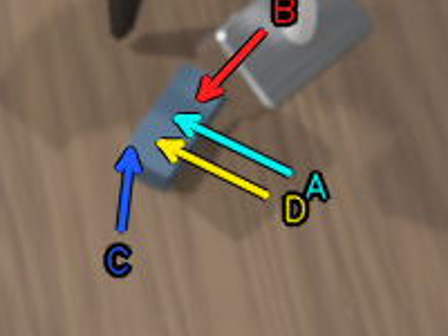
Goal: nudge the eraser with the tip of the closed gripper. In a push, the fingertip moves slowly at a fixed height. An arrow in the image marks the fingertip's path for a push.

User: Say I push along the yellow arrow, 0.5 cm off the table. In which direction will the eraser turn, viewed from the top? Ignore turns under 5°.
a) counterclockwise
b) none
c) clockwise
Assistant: c
